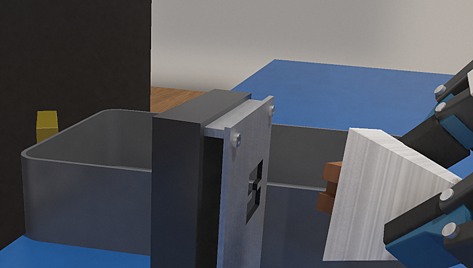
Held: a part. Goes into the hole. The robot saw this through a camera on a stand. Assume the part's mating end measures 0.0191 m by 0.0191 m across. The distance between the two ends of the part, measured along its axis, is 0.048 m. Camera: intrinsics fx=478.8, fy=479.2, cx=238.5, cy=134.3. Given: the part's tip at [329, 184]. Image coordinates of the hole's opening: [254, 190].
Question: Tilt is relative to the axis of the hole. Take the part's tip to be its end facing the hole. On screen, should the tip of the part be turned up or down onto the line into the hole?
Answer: down

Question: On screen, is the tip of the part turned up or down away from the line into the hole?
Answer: up

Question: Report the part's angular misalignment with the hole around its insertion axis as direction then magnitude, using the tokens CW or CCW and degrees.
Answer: CW 12

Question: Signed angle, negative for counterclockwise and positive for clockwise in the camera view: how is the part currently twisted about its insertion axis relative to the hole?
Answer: 12°

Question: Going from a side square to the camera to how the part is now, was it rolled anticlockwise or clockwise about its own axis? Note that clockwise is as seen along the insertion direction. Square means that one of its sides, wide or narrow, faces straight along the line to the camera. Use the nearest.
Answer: anticlockwise

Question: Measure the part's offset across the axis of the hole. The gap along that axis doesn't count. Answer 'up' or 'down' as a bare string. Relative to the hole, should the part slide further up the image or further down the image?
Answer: down

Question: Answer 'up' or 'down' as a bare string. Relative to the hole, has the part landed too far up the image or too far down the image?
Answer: up

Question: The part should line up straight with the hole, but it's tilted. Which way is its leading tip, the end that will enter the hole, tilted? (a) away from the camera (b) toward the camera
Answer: a

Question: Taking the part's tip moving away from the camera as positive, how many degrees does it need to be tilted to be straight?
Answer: -17°

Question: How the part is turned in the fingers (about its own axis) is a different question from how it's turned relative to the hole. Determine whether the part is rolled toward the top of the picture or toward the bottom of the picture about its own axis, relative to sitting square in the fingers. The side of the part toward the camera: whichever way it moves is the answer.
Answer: up

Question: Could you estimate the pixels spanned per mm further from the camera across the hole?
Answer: 0.5

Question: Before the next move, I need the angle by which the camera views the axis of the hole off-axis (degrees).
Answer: 77

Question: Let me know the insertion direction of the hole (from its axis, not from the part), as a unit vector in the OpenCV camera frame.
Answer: [-0.95, -0.14, 0.27]

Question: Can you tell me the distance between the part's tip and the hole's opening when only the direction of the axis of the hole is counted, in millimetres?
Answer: 30.0

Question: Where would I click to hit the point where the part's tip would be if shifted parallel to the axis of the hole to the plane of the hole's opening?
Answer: [258, 172]
